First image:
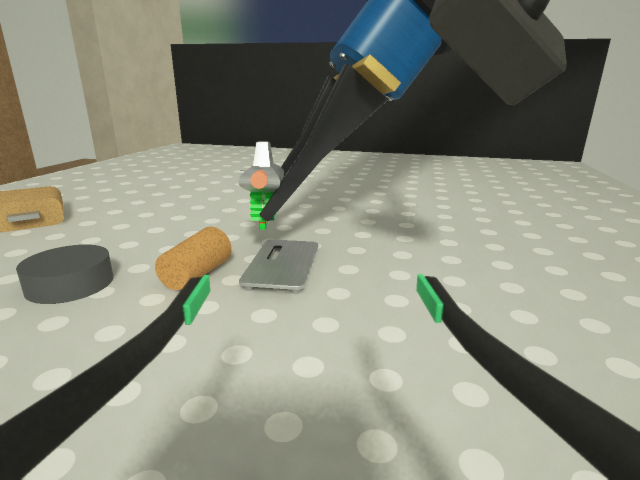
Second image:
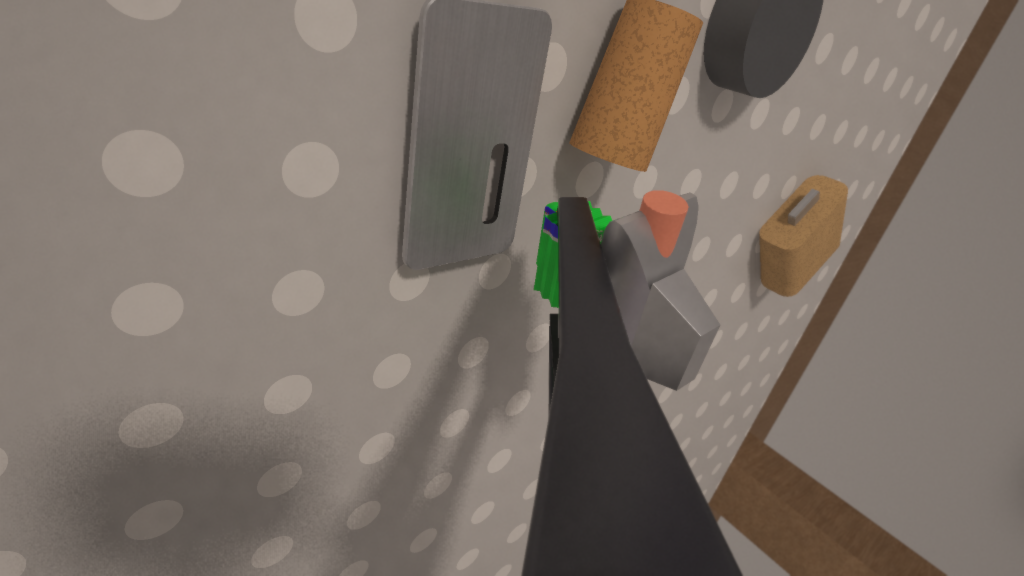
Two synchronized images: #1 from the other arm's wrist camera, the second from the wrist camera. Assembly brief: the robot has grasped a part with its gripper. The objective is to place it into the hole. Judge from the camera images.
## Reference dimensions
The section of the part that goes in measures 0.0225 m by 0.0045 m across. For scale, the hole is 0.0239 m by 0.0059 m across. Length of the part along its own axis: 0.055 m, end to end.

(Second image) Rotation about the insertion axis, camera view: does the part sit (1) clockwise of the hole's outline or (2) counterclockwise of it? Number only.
2
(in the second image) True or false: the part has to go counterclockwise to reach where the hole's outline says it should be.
False.
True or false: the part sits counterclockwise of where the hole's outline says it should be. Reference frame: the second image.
True.
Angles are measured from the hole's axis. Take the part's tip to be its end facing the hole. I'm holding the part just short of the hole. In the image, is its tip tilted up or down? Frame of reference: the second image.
Up
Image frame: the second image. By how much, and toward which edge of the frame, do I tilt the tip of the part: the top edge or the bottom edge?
6° toward the bottom edge
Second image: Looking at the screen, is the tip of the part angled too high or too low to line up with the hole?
Too high
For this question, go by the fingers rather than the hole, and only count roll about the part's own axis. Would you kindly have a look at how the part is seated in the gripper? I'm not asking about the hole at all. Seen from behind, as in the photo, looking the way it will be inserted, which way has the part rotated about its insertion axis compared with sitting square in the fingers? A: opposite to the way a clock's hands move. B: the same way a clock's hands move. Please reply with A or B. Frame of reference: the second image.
B
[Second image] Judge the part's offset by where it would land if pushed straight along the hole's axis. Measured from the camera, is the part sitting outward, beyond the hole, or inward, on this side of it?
Outward
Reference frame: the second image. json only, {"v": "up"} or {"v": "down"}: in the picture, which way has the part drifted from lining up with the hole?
{"v": "down"}
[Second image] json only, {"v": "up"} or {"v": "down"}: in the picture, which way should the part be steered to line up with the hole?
{"v": "up"}
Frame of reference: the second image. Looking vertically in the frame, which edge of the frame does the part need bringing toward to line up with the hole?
The top edge
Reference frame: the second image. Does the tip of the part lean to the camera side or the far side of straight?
It leans to the camera side, by 3°.
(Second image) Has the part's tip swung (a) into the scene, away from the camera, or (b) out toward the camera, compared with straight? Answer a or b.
b
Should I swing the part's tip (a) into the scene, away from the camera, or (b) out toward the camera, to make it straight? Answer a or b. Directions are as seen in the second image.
a
